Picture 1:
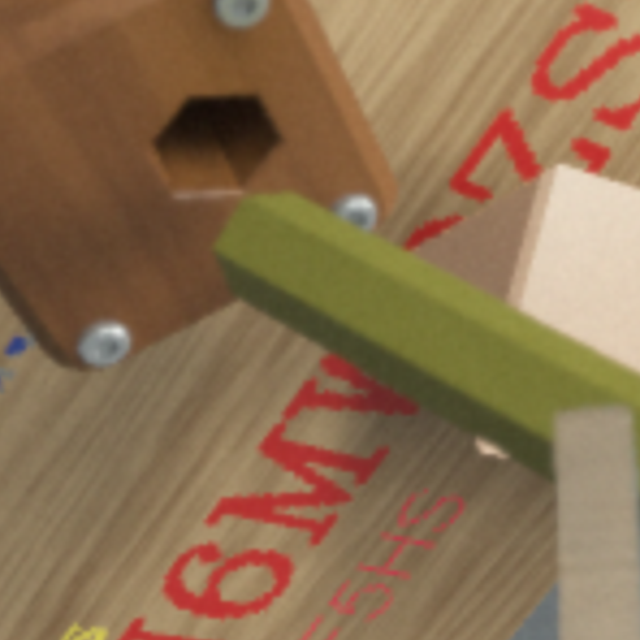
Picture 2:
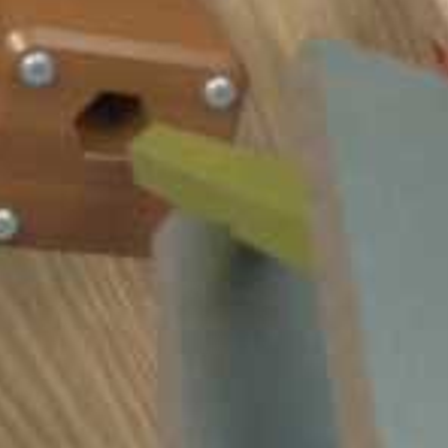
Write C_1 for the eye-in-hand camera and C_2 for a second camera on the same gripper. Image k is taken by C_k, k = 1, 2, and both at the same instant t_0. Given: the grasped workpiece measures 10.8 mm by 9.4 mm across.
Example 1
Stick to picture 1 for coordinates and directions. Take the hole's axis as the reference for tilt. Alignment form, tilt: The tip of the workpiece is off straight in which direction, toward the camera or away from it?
The tip is off straight by 5° away from the camera.
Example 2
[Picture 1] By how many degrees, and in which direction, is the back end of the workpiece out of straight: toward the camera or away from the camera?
5°, toward the camera
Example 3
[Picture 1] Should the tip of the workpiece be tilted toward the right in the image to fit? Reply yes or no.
yes
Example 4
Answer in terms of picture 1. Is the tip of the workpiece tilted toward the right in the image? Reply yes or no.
no
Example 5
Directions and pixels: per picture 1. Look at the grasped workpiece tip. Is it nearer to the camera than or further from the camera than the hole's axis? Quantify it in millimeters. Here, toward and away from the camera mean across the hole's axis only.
Further, 6.0 mm
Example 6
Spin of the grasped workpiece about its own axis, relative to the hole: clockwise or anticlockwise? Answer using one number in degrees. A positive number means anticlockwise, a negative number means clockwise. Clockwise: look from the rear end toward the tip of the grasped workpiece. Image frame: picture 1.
-8
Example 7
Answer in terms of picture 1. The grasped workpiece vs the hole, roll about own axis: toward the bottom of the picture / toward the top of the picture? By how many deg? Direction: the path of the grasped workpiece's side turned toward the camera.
Up, 8 degrees
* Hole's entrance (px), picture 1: (216, 146)
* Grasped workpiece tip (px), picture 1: (262, 243)
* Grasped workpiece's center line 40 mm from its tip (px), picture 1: (566, 411)
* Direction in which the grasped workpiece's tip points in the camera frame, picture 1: [-0.73, -0.35, 0.59]
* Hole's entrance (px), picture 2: (113, 126)
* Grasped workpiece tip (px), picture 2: (161, 157)
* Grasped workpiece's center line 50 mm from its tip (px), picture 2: (261, 198)
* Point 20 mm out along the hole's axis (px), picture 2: (140, 192)
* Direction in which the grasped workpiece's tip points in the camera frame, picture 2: [-0.27, -0.01, 0.96]
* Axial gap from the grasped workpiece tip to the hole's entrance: 7.8 mm
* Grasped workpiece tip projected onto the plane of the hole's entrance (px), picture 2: (150, 132)
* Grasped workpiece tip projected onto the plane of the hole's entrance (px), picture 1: (237, 192)
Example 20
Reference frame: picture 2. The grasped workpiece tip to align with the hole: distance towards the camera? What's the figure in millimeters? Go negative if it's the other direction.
+3.7
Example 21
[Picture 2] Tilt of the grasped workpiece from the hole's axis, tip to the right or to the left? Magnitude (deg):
Left, 9 degrees
